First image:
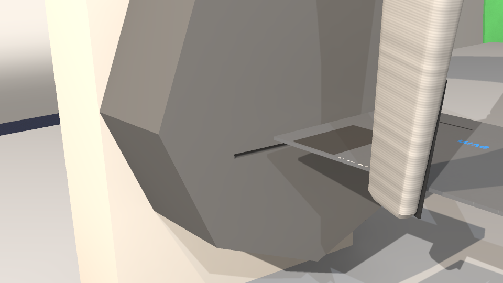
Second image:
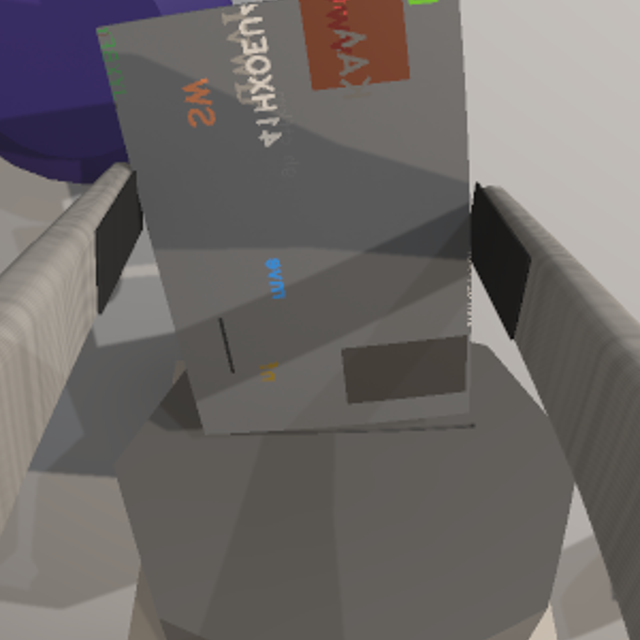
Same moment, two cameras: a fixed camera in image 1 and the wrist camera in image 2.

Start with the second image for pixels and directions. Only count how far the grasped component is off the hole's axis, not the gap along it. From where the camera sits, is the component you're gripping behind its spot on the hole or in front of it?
In front
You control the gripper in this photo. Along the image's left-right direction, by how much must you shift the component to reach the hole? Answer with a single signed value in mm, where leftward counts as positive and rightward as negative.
-3.5 mm
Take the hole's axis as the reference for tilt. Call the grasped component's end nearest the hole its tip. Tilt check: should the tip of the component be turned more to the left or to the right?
left
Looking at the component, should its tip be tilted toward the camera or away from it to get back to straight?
away
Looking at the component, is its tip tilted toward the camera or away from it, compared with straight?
toward
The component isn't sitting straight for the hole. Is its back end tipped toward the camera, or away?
Away
